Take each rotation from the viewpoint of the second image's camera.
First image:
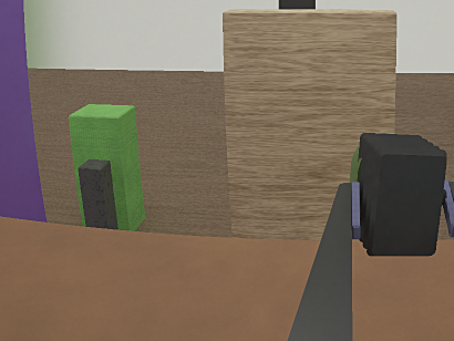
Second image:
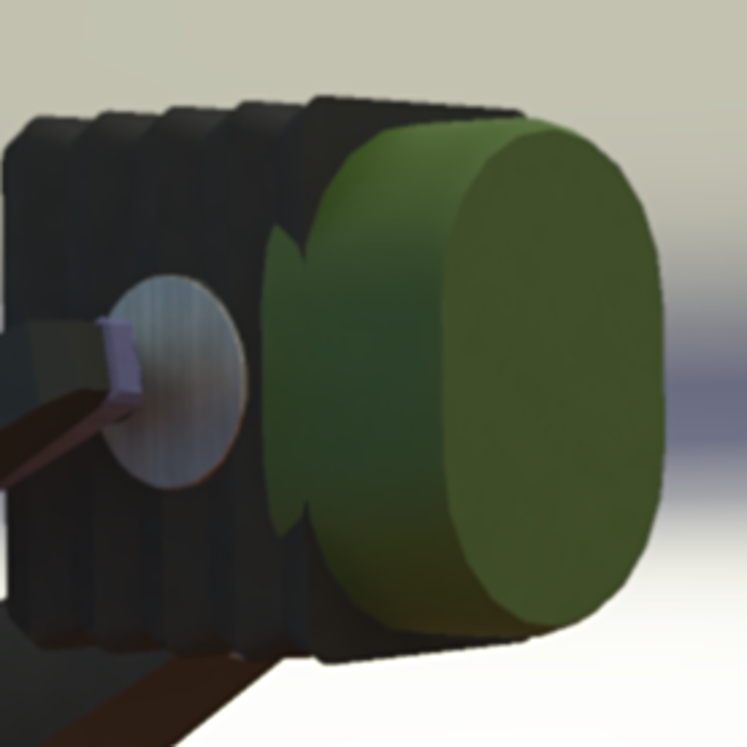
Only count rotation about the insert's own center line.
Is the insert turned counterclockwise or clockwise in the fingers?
counterclockwise
